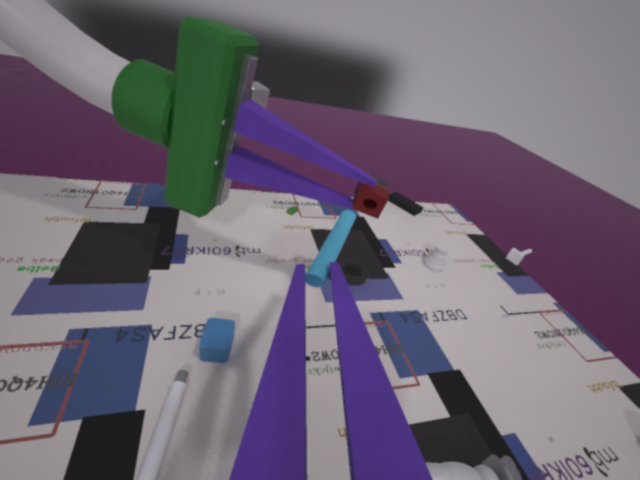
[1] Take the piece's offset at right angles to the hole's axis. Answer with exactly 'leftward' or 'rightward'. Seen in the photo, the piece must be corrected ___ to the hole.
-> rightward
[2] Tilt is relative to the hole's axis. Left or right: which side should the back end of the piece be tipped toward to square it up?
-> Right
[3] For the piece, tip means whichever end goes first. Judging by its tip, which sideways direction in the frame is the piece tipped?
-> Right
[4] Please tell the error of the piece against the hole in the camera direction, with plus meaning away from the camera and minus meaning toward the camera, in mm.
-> -2.2 mm
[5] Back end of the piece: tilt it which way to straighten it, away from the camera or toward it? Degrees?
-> Away from the camera, 3°
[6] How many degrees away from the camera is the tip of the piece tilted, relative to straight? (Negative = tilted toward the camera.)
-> 3°
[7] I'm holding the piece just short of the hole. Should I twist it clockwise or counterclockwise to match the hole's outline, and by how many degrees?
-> Clockwise, 10 degrees.
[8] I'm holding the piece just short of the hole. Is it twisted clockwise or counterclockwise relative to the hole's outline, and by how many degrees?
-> Counterclockwise, 10 degrees.
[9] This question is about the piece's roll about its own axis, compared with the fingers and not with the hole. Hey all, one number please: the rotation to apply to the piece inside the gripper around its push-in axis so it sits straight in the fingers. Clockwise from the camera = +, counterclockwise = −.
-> -13°
